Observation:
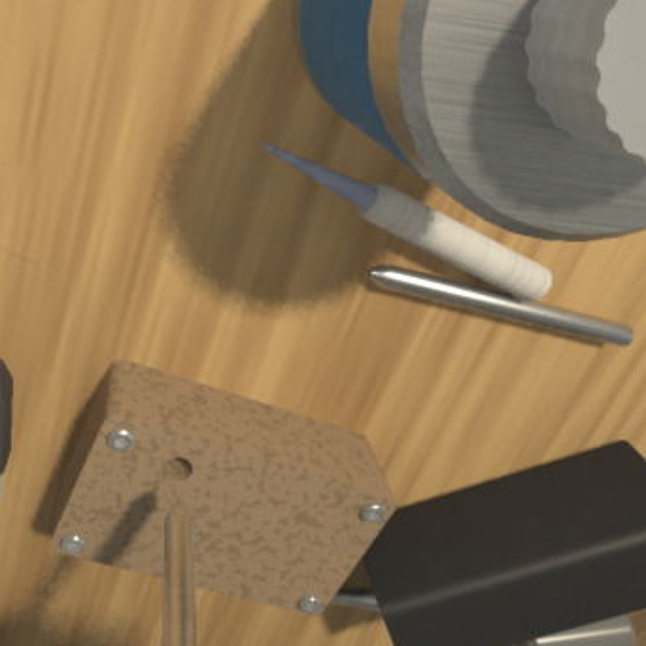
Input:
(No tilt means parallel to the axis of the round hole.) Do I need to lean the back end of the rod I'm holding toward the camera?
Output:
Yes.
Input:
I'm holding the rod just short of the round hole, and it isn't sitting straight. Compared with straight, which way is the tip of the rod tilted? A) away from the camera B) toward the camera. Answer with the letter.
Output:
B
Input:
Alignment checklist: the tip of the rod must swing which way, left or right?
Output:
left
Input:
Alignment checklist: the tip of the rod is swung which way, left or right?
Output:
right
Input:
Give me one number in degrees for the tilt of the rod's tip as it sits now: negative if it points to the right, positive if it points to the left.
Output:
-2°
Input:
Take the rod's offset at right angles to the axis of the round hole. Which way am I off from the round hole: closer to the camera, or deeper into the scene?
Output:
Closer to the camera.
